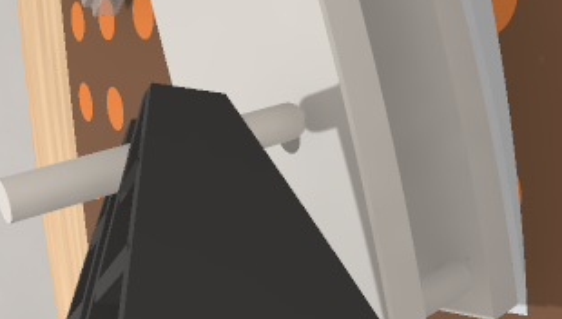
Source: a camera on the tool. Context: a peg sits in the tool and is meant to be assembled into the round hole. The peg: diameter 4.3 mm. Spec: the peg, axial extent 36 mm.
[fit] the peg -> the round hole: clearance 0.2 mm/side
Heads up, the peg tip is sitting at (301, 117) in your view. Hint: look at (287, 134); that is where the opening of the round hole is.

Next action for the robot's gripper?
Swing the peg's tail end 4° farther from the camera, pivoting on its tip. Shift the peg 0.0014 m down in the image and 0.0040 m farther from the camera. Then guide it straight in.
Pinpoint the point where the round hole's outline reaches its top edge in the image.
(282, 115)
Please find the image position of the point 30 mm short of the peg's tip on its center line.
(58, 185)
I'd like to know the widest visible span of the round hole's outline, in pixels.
39 px
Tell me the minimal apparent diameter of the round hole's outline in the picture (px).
22 px
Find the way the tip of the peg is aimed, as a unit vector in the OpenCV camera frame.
[0.85, -0.23, 0.47]
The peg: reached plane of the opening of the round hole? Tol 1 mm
Yes
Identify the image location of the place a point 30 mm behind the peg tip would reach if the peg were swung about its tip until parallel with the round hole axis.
(55, 191)
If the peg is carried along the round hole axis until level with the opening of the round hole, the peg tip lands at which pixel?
(302, 117)
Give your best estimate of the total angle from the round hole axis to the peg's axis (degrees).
4°
